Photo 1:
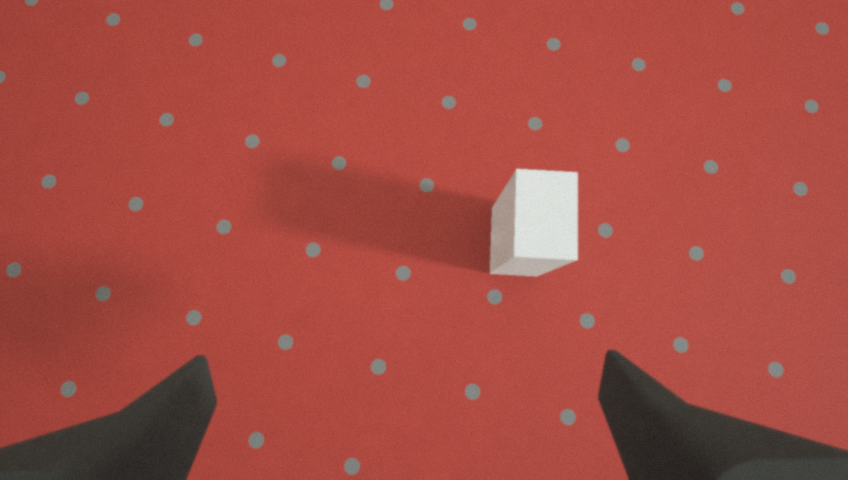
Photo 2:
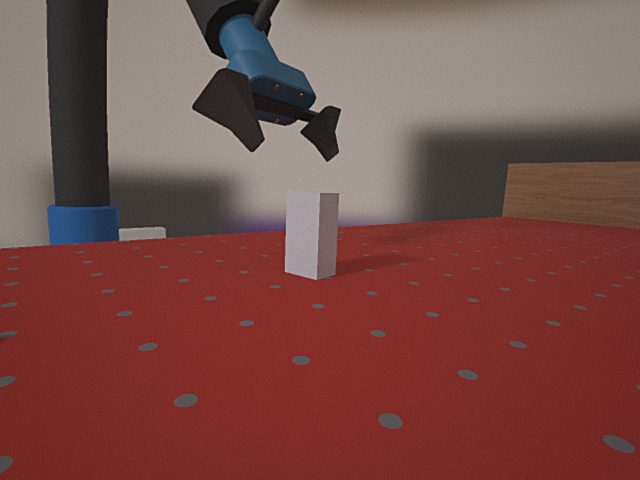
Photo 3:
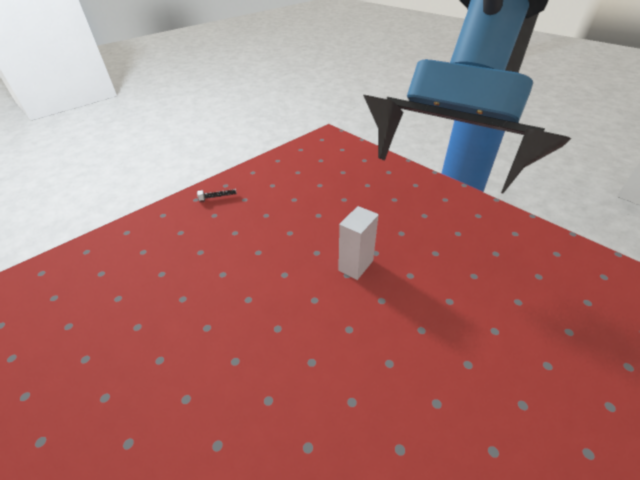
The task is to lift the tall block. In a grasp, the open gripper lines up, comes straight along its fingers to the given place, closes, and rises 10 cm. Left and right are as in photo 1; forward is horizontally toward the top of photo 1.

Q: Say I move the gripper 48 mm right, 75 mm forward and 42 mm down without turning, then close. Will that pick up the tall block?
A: Yes.
